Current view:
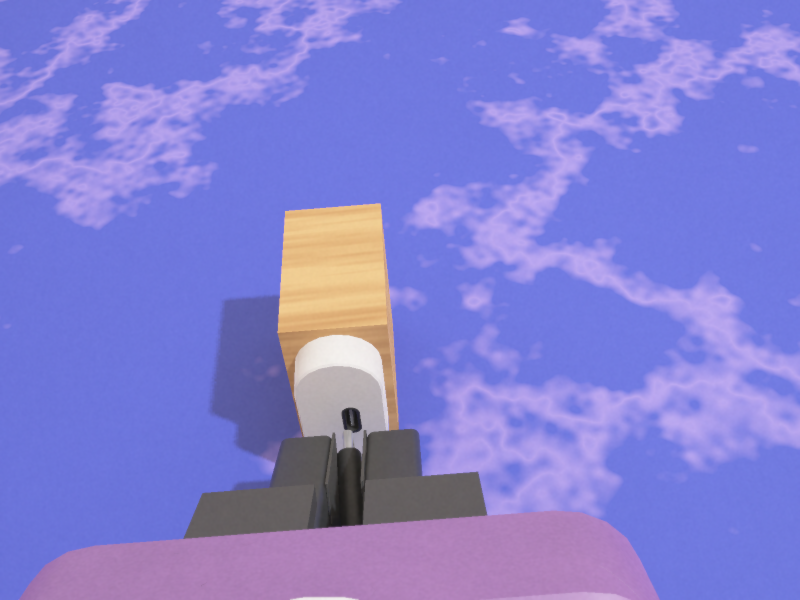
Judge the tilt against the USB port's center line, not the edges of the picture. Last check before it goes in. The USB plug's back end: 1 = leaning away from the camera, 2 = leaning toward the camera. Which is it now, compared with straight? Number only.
2
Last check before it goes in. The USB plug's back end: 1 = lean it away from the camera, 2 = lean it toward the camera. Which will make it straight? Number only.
1
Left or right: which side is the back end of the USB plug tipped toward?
Right
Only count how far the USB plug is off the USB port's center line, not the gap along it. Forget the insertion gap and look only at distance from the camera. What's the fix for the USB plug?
Move it toward the camera.
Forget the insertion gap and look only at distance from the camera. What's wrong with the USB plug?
Too far from the camera.
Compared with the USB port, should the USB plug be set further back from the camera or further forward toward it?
Further forward
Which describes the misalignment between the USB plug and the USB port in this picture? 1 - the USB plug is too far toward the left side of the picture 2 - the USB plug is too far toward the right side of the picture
1
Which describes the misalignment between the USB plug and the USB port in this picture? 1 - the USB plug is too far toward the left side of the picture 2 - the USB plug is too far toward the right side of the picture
1
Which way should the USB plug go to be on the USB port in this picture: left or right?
right
